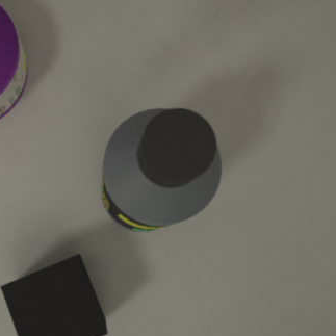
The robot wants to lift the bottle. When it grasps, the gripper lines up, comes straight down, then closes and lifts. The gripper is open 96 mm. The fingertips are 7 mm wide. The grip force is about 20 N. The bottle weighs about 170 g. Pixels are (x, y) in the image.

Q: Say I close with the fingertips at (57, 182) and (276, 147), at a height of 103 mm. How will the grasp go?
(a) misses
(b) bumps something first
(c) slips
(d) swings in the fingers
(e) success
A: e
